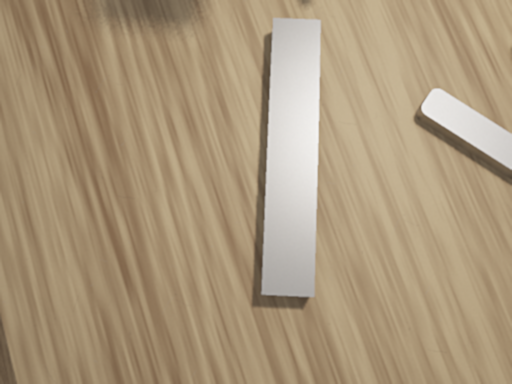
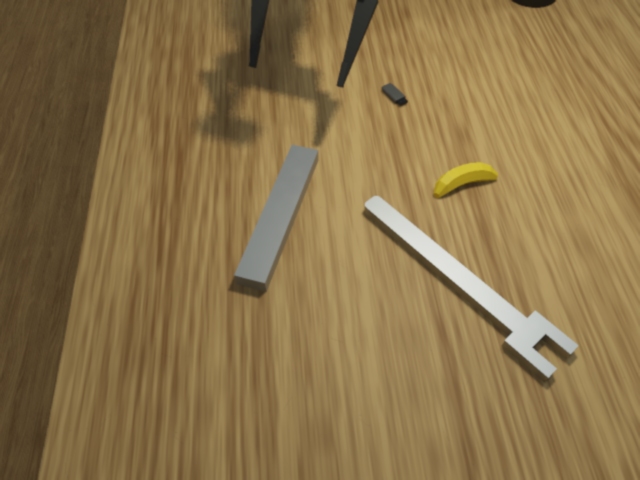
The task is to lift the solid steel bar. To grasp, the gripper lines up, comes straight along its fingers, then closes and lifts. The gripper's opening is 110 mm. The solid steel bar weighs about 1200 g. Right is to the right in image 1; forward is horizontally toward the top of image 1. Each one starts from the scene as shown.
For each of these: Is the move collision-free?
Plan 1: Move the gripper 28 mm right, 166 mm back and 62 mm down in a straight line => Yes
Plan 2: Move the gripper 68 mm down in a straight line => Yes
